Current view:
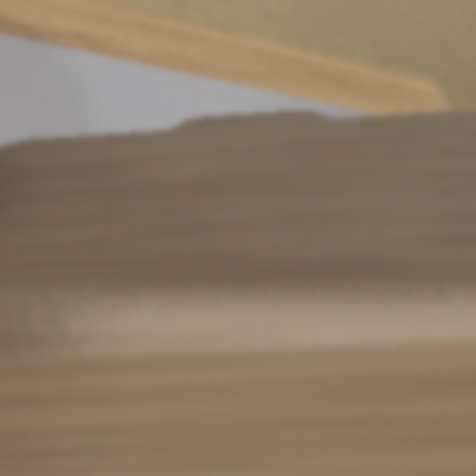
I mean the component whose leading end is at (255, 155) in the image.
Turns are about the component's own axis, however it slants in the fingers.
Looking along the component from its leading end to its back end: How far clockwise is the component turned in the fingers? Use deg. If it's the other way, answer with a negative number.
8.9
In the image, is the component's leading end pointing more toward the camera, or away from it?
Away
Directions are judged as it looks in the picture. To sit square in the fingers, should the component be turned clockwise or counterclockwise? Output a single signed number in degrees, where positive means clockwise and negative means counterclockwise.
8.9
